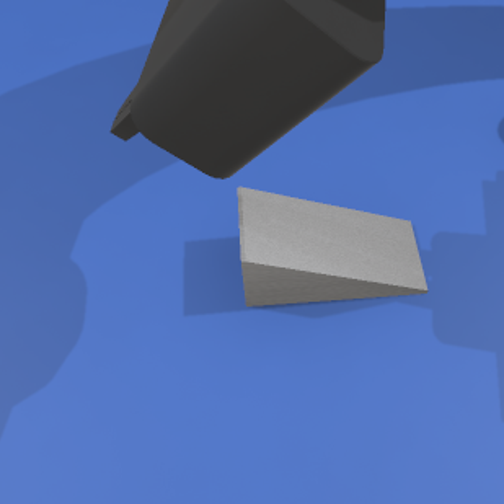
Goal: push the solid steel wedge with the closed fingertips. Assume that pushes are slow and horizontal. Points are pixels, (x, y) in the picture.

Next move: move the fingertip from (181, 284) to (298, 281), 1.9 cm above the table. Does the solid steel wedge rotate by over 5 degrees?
Yes.
